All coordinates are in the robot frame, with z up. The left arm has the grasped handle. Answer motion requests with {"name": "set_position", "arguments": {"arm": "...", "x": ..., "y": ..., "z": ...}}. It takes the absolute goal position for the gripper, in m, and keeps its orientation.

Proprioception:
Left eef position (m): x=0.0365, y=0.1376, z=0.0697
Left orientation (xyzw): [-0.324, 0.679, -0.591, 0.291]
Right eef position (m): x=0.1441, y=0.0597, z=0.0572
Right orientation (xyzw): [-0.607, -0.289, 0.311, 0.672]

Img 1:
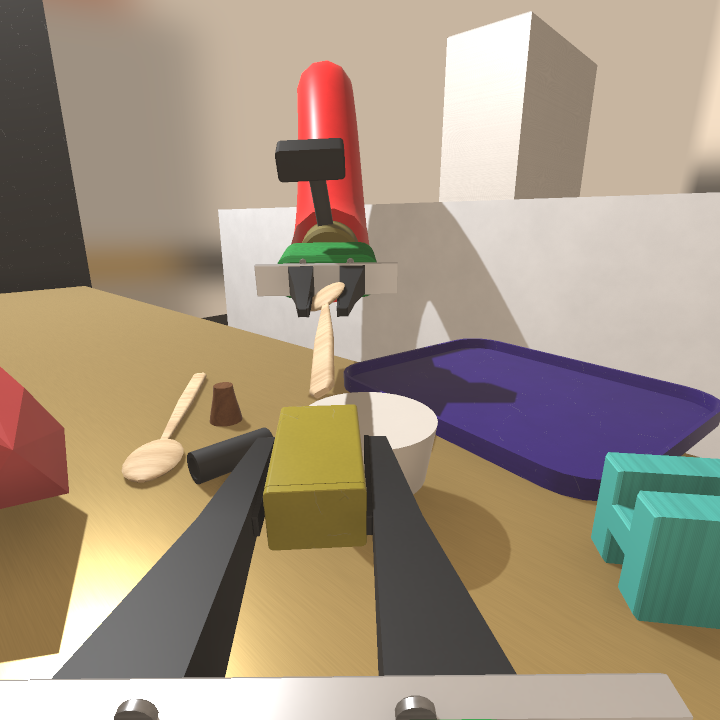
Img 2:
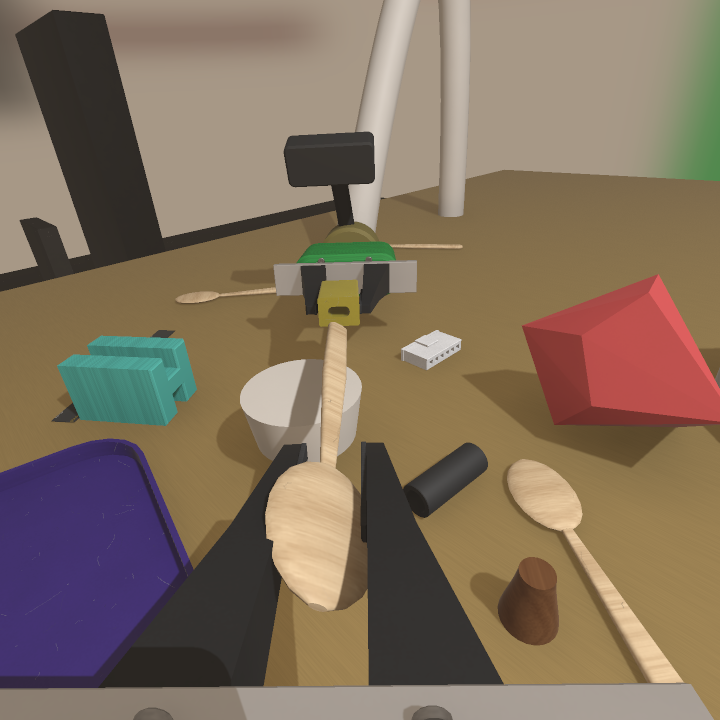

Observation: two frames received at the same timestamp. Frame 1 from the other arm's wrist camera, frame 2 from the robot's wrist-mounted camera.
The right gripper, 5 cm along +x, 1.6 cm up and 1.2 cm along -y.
{"name": "set_position", "arguments": {"arm": "right", "x": 0.1941, "y": 0.0477, "z": 0.0732}}
